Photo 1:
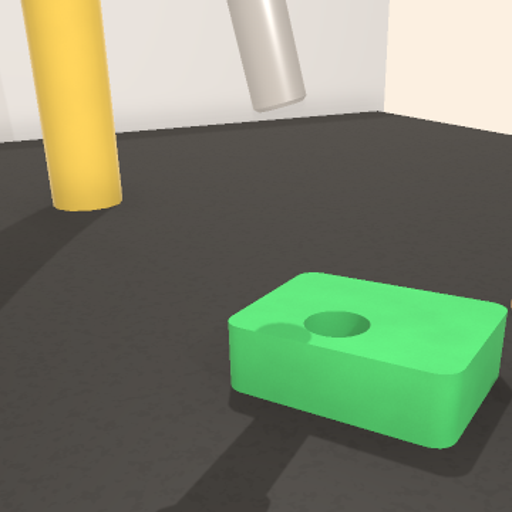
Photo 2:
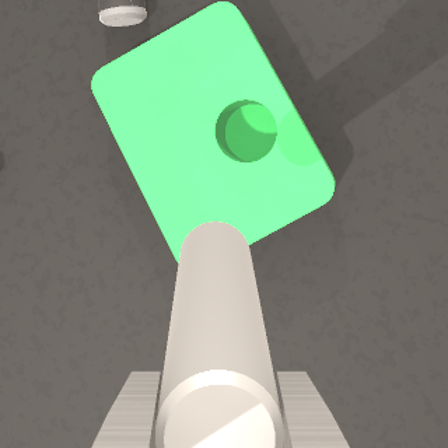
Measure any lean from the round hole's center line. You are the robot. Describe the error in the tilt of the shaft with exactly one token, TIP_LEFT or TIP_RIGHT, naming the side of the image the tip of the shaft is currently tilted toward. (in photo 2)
TIP_LEFT

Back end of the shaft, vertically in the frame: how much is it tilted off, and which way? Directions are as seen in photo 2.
9°, down

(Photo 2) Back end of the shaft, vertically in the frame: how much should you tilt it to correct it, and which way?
9°, up

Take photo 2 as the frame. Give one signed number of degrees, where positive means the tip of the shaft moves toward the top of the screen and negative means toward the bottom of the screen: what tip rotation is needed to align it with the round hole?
-9

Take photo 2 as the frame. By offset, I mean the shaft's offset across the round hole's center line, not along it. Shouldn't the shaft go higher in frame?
Yes
